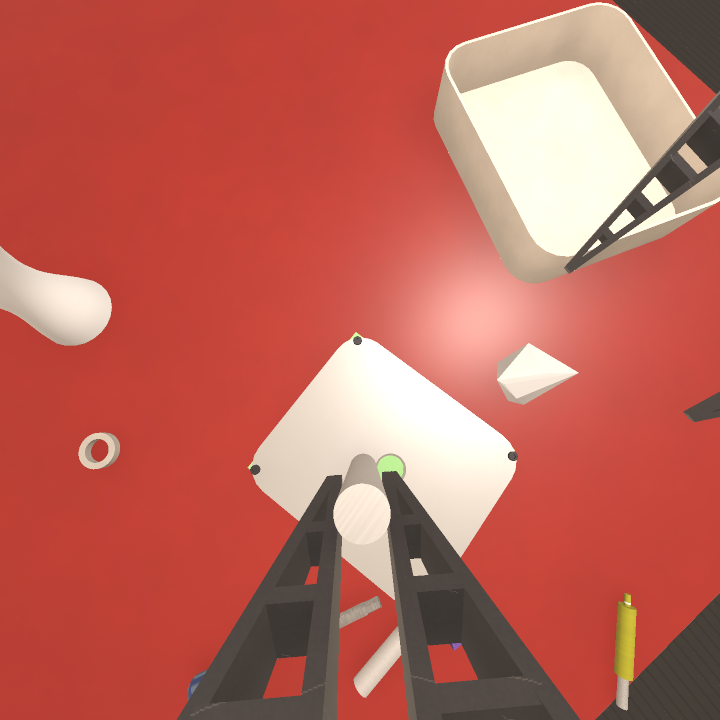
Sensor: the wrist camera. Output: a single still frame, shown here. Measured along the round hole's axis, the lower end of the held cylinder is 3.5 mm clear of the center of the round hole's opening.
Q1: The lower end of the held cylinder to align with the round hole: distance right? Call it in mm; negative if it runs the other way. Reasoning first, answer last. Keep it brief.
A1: Tip at (363, 467), round hole at (390, 469)
Gap along the axis ≈ 3.5 mm
Pushed straight in, it lands at (363, 466)
Its miss has a component of 27.3 px left
Scale that way ≈ 2.07 px/mm
Offset = 27.3 / 2.07 = 13.2 mm
Answer: 13.2
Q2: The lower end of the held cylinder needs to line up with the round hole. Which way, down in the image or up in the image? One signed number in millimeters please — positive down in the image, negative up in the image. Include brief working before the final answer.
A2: Tip at (363, 467), round hole at (390, 469)
Gap along the axis ≈ 3.5 mm
Pushed straight in, it lands at (363, 466)
Its miss has a component of 3.1 px up in the image
Scale that way ≈ 2.15 px/mm
Offset = 3.1 / 2.15 = 1.4 mm
Answer: 1.4
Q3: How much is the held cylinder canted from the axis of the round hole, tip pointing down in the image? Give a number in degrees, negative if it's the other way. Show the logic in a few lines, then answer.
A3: Tip at (363, 467)
50 mm back along its center line: (362, 485)
If it were straight, that would be at (362, 485)
The difference has a component of 0.1 px up in the image
At about 3.21 px/mm, that's 0.1 / 3.21 = 0.0 mm
Its rear end leans asin(0.0 / 50) = 0° that way
Answer: 0
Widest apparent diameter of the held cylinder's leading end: 27 px
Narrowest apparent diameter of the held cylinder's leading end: 26 px
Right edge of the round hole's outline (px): (404, 469)
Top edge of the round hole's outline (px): (390, 455)
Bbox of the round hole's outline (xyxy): [377, 455, 404, 483]
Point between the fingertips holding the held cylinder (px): (362, 481)
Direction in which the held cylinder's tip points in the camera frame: [-0.02, 0.18, 0.98]
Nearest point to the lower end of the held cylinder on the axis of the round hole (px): (391, 470)
